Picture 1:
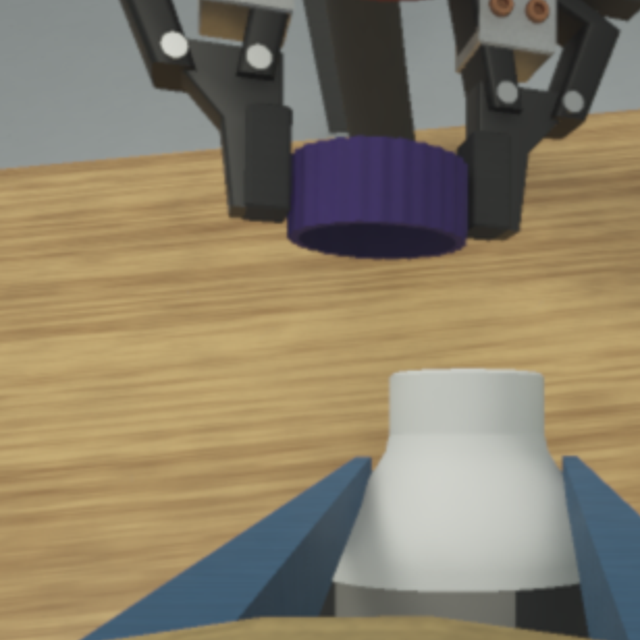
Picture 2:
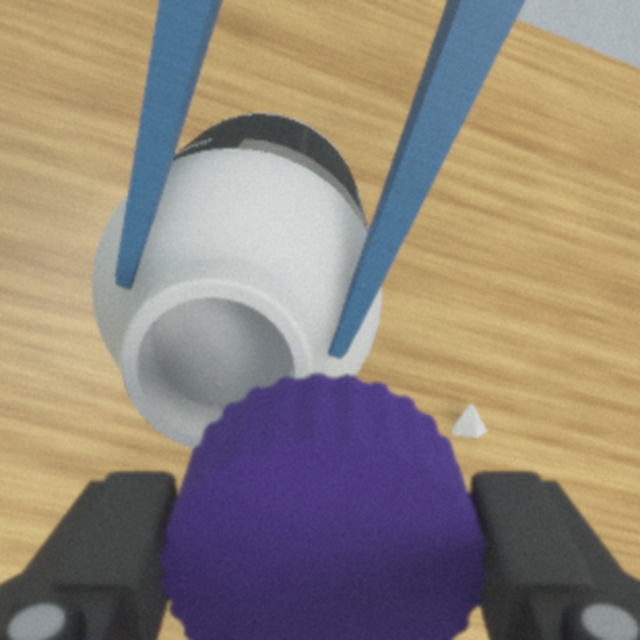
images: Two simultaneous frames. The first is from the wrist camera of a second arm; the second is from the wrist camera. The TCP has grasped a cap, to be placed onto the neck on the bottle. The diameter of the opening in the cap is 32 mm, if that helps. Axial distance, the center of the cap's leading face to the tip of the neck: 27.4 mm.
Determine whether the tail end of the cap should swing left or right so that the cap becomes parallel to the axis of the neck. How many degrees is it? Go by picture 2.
1° right
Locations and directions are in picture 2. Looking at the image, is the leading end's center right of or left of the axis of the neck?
right
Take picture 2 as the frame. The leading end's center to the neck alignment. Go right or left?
left
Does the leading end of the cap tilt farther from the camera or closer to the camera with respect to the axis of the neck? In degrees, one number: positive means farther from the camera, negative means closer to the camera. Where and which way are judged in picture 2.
0
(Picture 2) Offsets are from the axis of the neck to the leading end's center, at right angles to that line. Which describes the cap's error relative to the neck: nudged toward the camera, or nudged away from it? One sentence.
It's nudged away from the camera.
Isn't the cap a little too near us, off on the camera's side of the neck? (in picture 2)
No
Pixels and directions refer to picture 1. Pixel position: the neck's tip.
(466, 374)
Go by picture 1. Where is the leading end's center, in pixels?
(378, 242)
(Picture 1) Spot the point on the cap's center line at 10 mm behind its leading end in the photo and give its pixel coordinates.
(378, 194)
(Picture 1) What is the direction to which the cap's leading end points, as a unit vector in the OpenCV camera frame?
[-0.01, 1.00, -0.04]
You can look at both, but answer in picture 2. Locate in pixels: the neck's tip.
(216, 372)
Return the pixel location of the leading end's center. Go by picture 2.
(323, 497)
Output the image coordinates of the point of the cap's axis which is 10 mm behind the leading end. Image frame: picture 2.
(323, 545)
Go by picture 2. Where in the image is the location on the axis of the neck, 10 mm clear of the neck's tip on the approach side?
(207, 400)
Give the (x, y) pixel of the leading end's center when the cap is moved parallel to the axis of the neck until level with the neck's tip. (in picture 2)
(321, 402)
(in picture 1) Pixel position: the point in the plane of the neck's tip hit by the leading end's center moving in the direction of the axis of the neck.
(378, 374)
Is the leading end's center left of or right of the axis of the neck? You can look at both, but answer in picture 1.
left
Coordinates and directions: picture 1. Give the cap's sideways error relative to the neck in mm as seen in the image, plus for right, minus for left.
-18.1 mm
